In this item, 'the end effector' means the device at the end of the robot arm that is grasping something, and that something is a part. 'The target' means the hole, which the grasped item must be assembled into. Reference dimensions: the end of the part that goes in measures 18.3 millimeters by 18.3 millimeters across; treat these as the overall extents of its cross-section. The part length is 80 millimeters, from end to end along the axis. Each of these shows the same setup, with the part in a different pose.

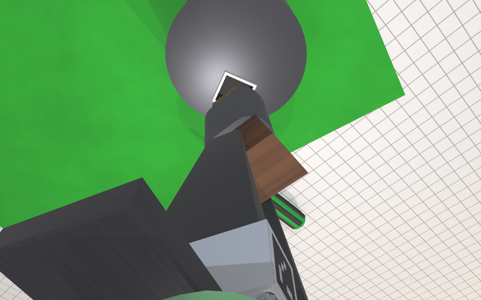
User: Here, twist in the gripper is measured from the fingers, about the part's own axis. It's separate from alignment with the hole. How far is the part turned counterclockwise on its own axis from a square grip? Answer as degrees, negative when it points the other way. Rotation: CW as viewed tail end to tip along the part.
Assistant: +16

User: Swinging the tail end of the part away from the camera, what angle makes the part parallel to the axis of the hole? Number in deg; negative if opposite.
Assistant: 0

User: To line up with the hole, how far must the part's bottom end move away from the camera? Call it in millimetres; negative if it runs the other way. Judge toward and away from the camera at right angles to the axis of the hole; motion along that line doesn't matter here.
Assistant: -0.2

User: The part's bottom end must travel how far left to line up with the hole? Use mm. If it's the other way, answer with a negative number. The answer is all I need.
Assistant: -0.1

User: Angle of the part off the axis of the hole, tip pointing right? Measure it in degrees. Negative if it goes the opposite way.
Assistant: -5

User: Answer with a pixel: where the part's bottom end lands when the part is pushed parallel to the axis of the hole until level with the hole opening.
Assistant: x=233, y=93

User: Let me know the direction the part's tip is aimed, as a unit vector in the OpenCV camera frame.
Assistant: [-0.08, -0.54, 0.84]

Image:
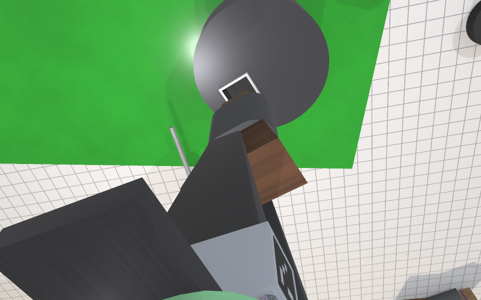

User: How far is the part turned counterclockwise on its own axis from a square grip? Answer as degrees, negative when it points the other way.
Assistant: +9

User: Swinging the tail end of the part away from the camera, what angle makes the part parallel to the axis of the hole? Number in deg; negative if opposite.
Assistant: 0

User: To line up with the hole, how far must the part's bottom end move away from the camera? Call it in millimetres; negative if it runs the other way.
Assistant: +0.1

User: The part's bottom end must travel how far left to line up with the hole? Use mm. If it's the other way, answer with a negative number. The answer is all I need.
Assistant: +0.3

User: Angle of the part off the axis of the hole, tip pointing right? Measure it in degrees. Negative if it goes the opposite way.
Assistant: 0

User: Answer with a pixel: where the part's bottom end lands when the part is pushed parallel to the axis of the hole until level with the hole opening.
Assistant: x=241, y=94

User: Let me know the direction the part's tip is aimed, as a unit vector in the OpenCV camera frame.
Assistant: [0.00, -0.52, 0.86]

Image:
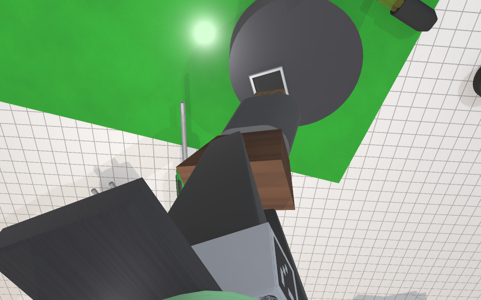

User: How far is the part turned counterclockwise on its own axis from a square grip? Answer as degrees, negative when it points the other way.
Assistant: -6

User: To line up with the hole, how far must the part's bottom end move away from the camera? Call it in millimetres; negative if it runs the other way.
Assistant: +0.3

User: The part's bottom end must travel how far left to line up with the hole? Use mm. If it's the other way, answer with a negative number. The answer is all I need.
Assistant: +0.2

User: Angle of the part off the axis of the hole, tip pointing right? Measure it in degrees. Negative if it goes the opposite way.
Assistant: +18

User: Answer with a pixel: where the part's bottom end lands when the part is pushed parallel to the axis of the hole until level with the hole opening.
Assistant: x=269, y=86

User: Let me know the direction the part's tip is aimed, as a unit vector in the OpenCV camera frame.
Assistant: [0.28, -0.56, 0.78]

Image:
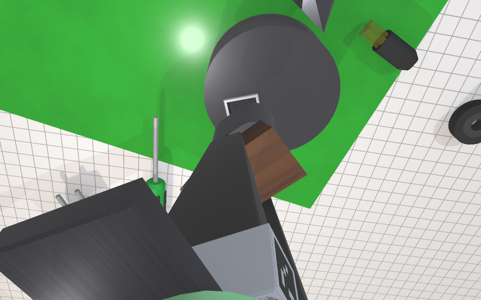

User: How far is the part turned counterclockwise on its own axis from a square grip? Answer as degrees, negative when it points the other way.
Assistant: +13

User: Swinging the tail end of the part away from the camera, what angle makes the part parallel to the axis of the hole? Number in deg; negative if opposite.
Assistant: +8

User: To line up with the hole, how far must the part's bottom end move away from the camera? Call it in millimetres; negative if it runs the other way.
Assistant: -0.4

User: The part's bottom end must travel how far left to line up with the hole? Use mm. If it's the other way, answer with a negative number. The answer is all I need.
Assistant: +0.1

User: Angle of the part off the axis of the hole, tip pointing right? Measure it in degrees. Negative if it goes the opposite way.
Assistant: +1

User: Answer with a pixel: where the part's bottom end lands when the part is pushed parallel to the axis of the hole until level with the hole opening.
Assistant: x=243, y=113

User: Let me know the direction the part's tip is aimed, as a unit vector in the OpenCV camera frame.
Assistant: [0.02, -0.39, 0.92]

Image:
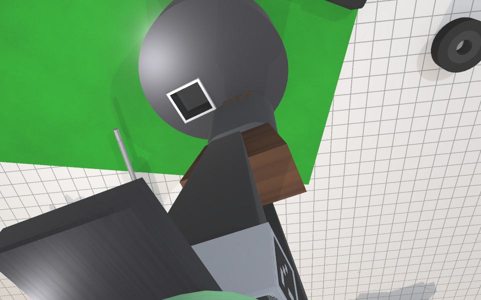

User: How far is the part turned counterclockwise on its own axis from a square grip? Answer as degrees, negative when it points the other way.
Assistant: 0

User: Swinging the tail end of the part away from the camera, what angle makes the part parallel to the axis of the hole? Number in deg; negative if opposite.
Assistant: 0

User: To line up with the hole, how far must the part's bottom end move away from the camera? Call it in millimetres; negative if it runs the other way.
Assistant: -2.5

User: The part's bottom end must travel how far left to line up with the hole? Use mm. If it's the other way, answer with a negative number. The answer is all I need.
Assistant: +31.7

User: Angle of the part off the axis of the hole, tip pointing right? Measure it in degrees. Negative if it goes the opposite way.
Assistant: +2

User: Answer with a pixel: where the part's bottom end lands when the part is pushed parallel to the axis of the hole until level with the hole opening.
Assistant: x=242, y=107

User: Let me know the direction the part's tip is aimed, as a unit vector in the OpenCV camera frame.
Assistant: [0.00, -0.52, 0.85]

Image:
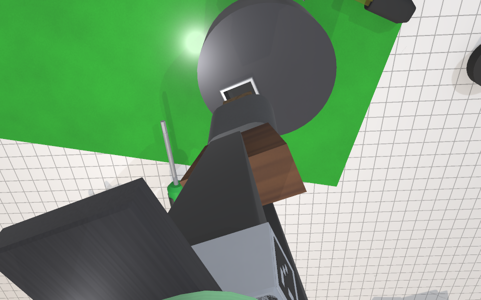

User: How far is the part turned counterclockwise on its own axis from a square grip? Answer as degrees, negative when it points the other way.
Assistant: 0

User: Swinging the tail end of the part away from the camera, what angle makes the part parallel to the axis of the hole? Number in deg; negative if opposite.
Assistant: 0

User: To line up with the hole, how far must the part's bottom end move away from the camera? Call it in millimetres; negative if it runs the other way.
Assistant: +0.1

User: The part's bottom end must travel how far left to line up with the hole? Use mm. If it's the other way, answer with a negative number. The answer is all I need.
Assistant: 0.0

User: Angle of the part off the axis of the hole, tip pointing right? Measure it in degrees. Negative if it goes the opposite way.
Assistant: 0

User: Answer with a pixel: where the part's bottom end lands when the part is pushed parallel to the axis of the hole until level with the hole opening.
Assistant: x=242, y=99

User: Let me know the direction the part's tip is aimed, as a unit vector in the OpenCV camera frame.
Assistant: [0.00, -0.52, 0.85]
